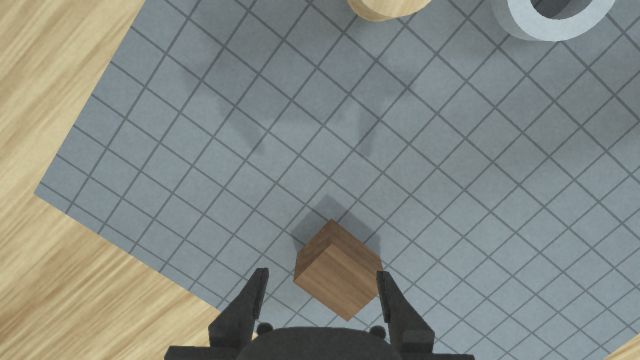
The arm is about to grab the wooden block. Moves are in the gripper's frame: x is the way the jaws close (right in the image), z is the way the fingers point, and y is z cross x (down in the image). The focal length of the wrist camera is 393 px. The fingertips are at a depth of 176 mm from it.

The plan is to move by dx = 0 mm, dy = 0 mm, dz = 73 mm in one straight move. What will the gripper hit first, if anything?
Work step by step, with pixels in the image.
Path of the gripper's tip: (322, 273) to (324, 206)
Height above the table: 64 mm to -8 mm
After 65 mm, a finger hits the table at (364, 215).
Answer: The table

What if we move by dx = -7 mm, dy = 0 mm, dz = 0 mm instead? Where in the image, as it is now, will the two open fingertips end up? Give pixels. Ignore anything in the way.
(252, 271) and (359, 274)

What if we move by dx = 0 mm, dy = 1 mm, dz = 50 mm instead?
(281, 223) and (366, 225)

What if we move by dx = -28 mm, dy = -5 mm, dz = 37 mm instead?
(226, 222) and (316, 224)

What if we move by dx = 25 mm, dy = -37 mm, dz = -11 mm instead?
(326, 208) and (450, 211)

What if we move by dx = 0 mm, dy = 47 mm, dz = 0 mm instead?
(271, 354) and (369, 357)

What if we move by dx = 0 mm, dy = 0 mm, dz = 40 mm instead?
(279, 229) and (367, 231)
